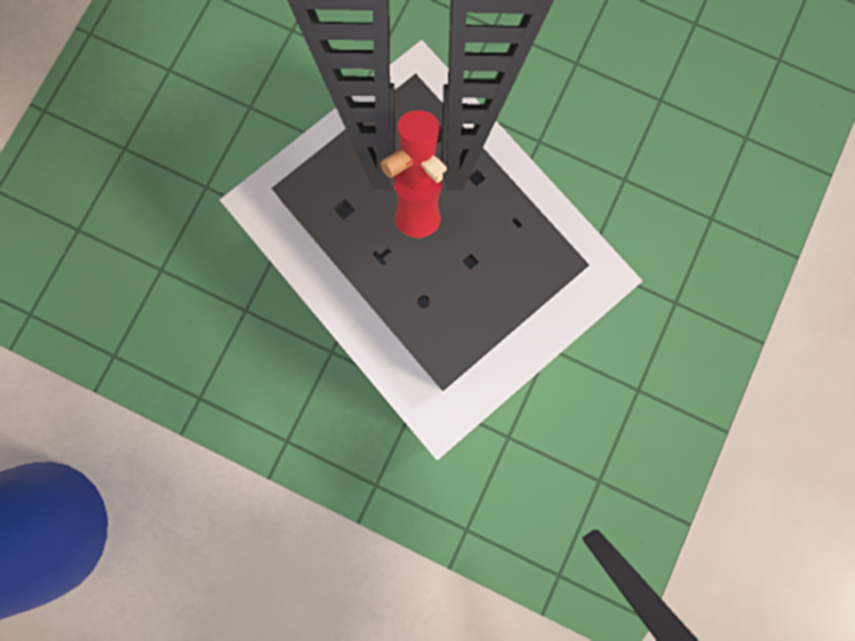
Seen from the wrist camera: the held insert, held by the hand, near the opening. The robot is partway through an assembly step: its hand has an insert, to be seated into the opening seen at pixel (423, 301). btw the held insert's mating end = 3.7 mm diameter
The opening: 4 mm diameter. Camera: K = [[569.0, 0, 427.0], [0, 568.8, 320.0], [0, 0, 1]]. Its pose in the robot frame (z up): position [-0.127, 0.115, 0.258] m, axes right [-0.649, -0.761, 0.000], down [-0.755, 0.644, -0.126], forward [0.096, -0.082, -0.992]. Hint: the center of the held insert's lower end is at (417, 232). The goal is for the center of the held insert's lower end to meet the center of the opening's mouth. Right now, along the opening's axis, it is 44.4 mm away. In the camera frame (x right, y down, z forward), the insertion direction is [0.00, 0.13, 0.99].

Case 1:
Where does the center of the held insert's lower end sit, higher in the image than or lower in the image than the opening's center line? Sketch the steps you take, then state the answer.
Leading end at (417, 232), opening at (423, 301)
Gap along the axis ≈ 44.4 mm
Pushed straight in, it lands at (419, 271)
Its miss has a component of 29.5 px up in the image
Scale that way ≈ 3.16 px/mm
Offset = 29.5 / 3.16 = 9.3 mm
Answer: higher
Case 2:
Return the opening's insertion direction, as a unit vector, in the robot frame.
[0.00, 0.00, -1.00]
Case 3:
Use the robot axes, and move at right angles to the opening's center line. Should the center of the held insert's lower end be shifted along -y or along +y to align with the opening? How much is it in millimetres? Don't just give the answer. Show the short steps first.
Move right ≈ 1.2 mm, along [-0.65, -0.76, 0.00]
Move down in the image ≈ 9.3 mm, along [-0.76, 0.65, 0.00]
y: 1.2 × -0.76 + 9.3 × 0.65 = 5.1 mm
Answer: +y, 5.1 mm
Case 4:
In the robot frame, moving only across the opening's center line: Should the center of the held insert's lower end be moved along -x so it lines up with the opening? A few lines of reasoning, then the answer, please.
Move right ≈ 1.2 mm, along [-0.65, -0.76, 0.00]
Move down in the image ≈ 9.3 mm, along [-0.76, 0.65, 0.00]
x: 1.2 × -0.65 + 9.3 × -0.76 = -7.8 mm
Answer: yes
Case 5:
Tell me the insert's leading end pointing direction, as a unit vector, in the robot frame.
[-0.22, 0.22, -0.95]
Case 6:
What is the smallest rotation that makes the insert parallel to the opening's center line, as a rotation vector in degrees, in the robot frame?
[-13, -13, 0]
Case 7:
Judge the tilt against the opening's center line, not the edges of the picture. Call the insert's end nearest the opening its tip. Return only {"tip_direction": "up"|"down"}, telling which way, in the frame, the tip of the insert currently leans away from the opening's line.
{"tip_direction": "down"}
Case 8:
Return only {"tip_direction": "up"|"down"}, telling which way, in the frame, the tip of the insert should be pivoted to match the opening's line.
{"tip_direction": "up"}
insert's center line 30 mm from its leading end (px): (418, 141)
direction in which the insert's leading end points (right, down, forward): [-0.02, 0.42, 0.91]
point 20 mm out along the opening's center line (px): (423, 289)
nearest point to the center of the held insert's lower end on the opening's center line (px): (422, 270)
